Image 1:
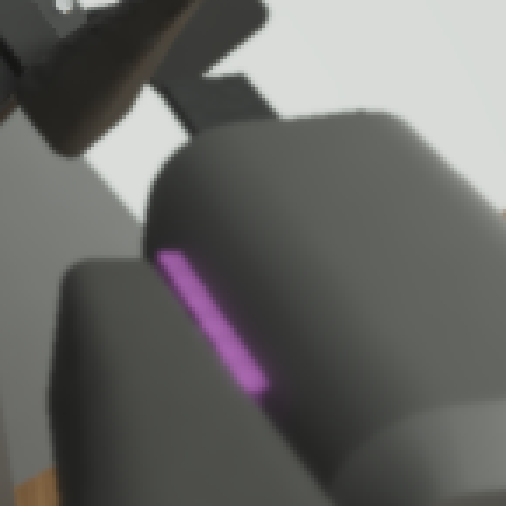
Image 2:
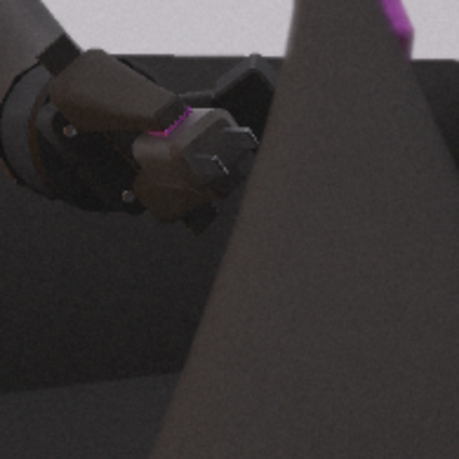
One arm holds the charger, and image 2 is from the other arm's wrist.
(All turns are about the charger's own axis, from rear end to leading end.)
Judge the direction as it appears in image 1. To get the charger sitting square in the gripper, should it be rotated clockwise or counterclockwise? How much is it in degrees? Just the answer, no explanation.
clockwise, 6°

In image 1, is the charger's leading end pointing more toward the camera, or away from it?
away

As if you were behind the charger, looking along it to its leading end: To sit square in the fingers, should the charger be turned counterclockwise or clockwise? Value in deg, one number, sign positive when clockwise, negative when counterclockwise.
6

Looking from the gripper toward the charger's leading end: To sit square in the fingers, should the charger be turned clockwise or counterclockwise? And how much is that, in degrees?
clockwise, 6°
